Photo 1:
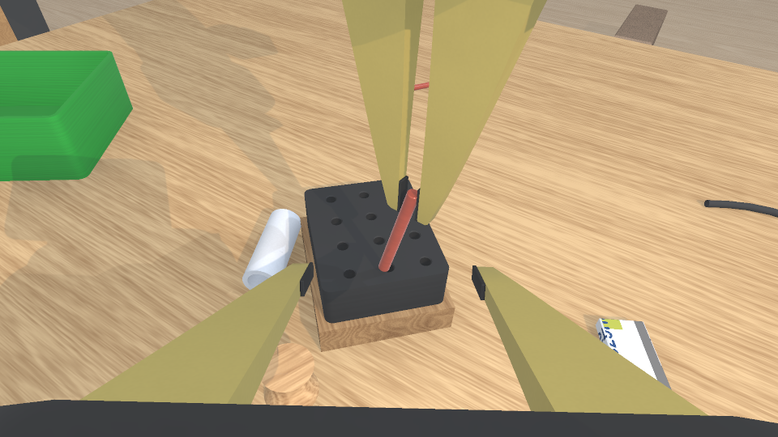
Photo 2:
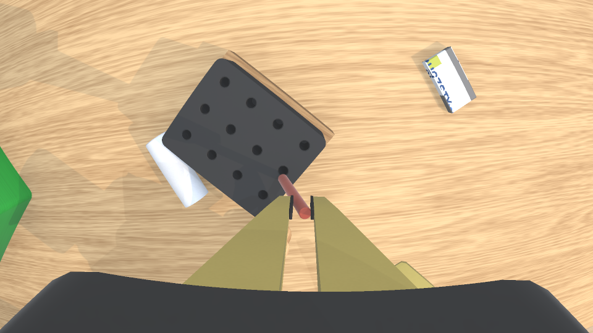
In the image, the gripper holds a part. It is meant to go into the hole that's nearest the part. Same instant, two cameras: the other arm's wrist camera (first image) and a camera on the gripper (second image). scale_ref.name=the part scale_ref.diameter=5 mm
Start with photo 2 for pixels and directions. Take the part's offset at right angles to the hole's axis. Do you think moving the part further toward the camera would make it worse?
No
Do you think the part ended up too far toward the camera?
No
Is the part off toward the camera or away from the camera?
away from the camera
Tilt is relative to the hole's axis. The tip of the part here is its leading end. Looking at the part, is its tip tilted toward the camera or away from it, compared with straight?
away
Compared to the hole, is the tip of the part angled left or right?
Left.
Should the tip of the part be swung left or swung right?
It should be swung right.
